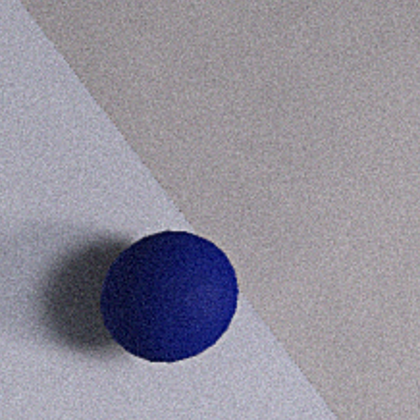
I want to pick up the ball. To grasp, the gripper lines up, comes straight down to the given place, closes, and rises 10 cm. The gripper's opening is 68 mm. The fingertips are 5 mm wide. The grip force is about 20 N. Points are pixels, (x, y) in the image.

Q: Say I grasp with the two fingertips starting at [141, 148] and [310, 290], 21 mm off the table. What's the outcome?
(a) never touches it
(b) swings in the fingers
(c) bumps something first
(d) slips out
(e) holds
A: a
